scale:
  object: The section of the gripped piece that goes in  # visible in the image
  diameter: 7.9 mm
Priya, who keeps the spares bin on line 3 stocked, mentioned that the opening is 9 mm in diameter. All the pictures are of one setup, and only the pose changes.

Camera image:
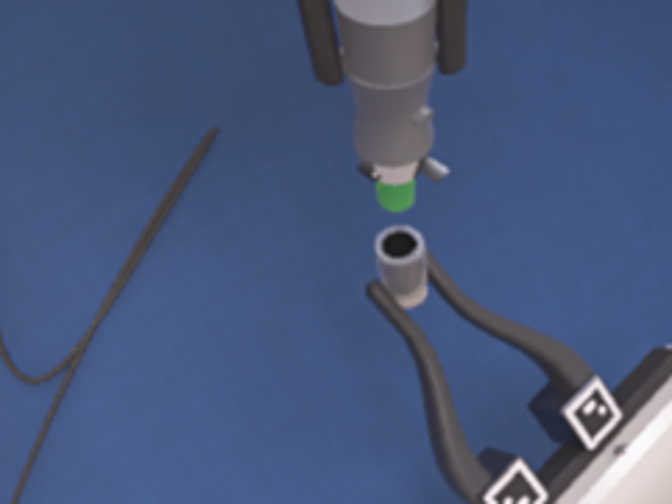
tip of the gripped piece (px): (396, 197)
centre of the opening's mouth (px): (399, 244)

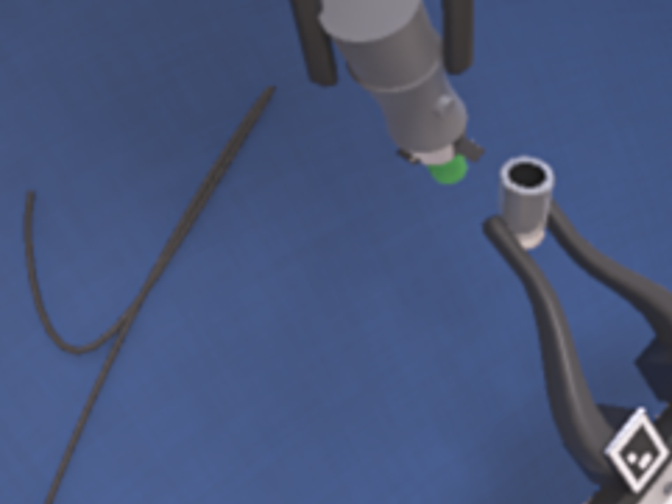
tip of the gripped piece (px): (448, 168)
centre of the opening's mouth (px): (527, 174)

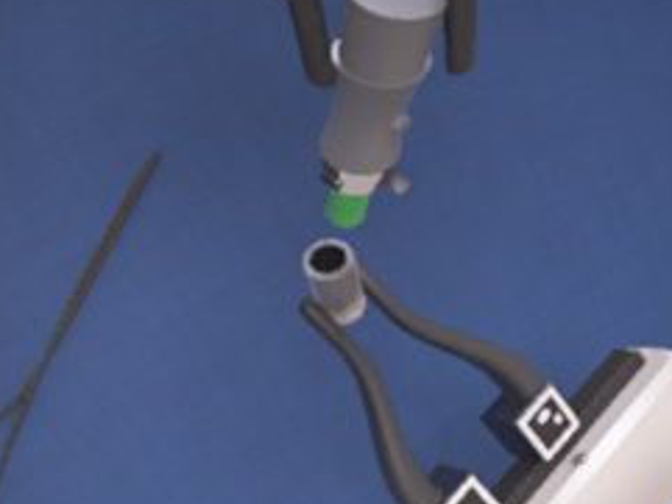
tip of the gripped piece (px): (345, 213)
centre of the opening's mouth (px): (327, 258)

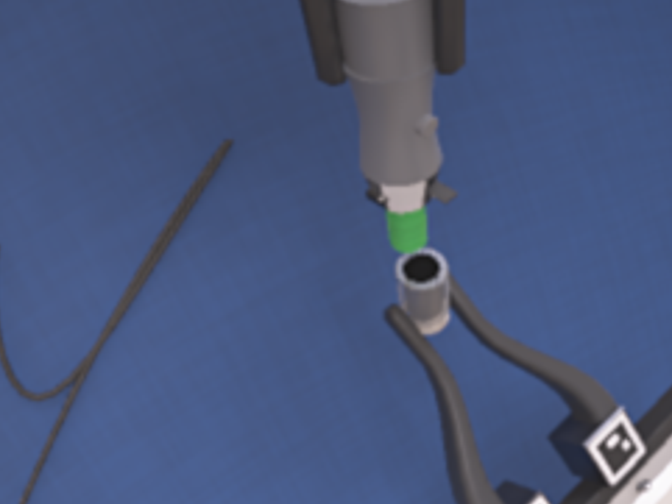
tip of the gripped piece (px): (408, 239)
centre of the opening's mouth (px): (421, 268)

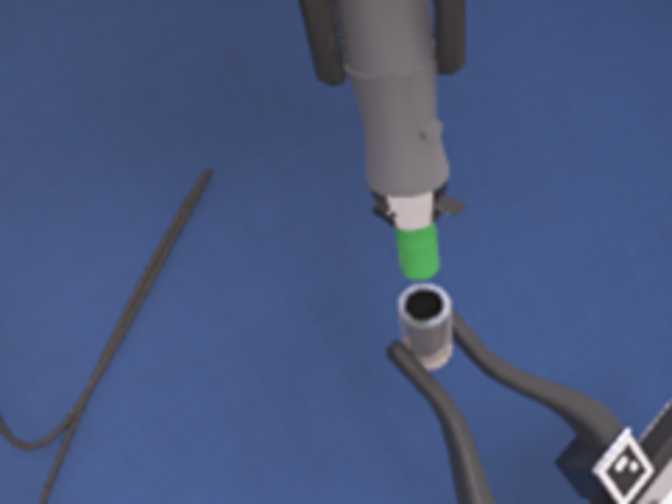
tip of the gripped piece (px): (420, 267)
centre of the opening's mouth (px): (424, 304)

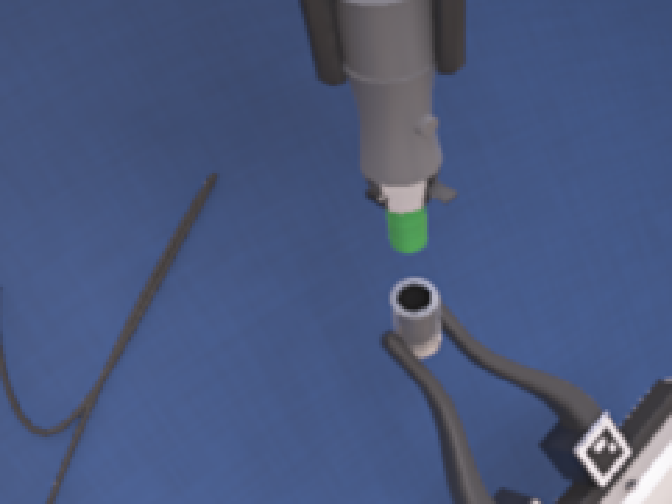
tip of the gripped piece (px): (408, 239)
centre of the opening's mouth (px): (414, 297)

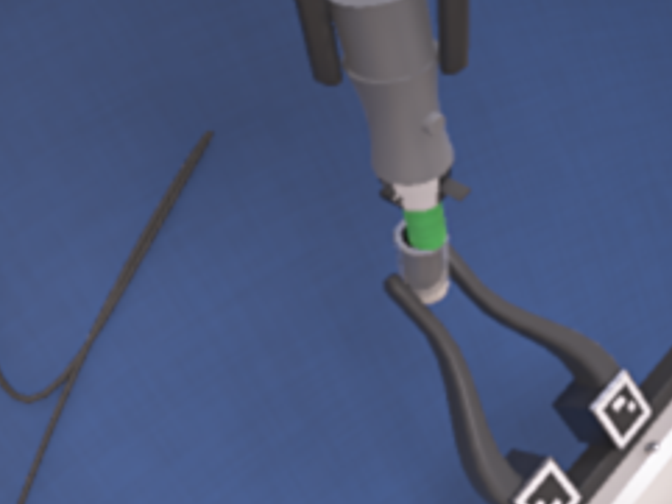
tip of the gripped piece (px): (428, 237)
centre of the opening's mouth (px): (420, 234)

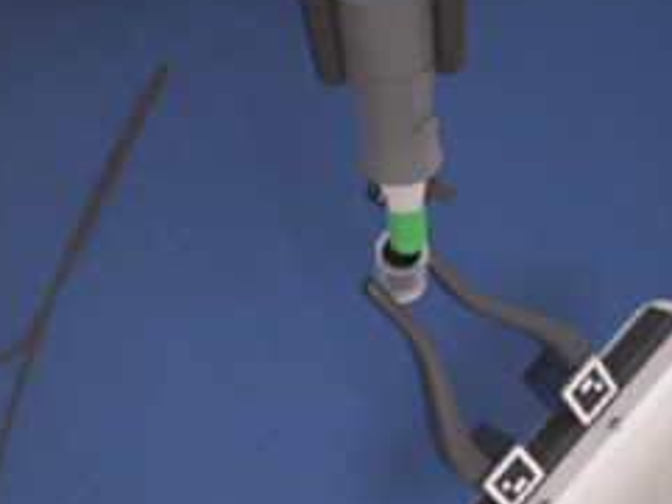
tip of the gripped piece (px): (408, 239)
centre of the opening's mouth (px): (401, 250)
